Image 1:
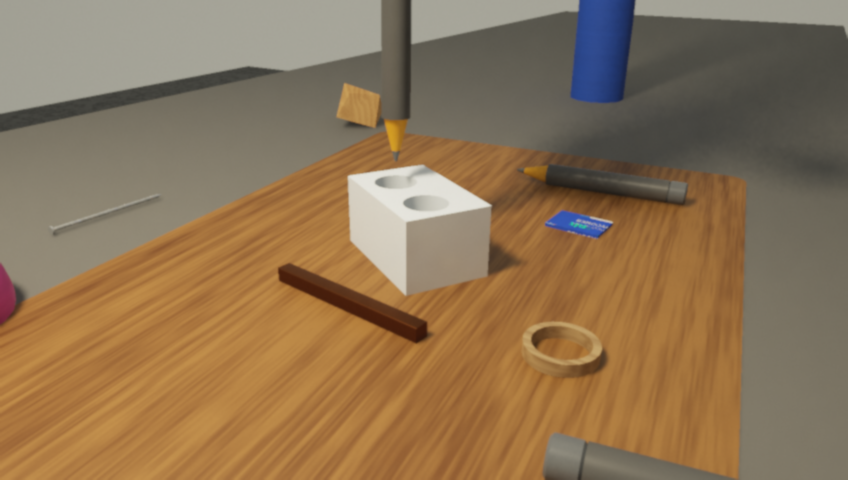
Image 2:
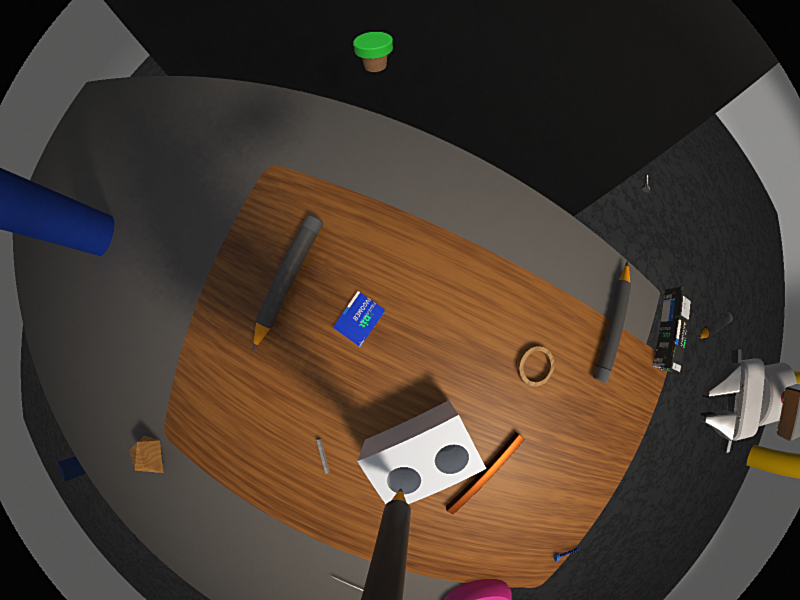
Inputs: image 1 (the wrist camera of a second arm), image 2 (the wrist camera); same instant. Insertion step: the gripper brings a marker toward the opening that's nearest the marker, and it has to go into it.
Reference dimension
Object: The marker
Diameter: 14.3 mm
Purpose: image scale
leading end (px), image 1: (395, 161)
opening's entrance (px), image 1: (395, 181)
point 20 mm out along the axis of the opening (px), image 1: (395, 143)
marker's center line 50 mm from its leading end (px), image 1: (396, 58)
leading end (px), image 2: (400, 489)
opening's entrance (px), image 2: (403, 481)
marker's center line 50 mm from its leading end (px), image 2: (392, 543)
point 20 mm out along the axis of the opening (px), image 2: (403, 498)
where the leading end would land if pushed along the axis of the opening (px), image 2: (400, 480)
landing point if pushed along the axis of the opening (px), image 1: (396, 180)
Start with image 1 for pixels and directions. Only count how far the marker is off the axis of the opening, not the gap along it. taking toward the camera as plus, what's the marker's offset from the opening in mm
-1.9 mm
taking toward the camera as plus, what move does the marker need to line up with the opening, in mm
+1.9 mm
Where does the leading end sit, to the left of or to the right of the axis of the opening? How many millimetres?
right, 0.2 mm
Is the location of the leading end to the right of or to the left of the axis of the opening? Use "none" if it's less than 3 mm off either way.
none
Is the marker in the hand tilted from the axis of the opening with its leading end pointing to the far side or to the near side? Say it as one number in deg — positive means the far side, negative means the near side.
-4
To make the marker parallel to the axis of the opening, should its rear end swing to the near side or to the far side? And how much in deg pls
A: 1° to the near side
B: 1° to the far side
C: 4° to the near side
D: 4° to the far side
C
